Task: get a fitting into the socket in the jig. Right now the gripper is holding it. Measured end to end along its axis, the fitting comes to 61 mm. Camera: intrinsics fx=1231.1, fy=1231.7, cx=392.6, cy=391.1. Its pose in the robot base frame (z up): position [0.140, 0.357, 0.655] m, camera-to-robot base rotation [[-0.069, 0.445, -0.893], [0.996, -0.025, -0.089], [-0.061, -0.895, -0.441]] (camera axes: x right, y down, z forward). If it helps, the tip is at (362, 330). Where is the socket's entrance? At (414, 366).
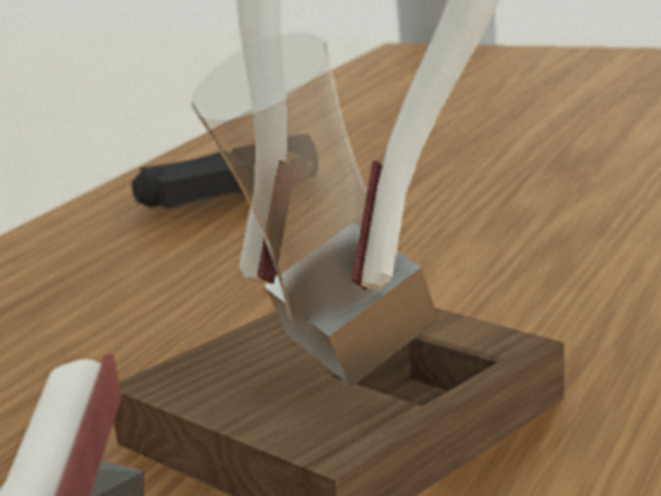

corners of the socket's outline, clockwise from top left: (330, 373), (408, 332), (498, 359), (421, 404)
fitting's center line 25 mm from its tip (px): (324, 236)
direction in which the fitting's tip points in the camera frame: [0.26, 0.66, 0.70]
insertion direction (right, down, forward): [0.06, 0.90, 0.44]
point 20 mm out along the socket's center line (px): (409, 278)
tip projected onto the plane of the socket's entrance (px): (367, 393)
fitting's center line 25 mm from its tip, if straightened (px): (353, 209)
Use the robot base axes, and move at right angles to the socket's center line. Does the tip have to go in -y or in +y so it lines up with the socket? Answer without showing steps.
+y
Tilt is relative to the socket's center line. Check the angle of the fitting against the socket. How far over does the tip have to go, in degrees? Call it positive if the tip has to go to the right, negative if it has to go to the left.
-13°
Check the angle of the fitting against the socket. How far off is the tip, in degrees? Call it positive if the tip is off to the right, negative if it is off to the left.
+13°
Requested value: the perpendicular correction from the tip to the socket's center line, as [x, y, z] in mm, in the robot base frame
[-12.6, 8.9, 0.0]
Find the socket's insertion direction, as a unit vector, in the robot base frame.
[0.00, 0.00, -1.00]
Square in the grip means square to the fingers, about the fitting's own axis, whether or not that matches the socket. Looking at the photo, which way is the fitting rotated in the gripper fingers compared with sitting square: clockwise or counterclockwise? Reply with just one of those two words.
clockwise
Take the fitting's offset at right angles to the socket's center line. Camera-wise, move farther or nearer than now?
Farther
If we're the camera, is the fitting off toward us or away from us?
toward us
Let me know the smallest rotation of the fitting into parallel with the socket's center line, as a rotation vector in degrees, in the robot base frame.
[-11, -21, 0]
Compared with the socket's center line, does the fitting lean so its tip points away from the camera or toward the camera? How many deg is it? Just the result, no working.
20° away
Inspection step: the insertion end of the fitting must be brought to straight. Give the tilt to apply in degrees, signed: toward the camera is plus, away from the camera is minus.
20°
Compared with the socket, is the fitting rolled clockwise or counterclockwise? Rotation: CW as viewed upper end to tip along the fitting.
clockwise
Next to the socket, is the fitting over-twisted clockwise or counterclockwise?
clockwise
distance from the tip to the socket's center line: 15.4 mm
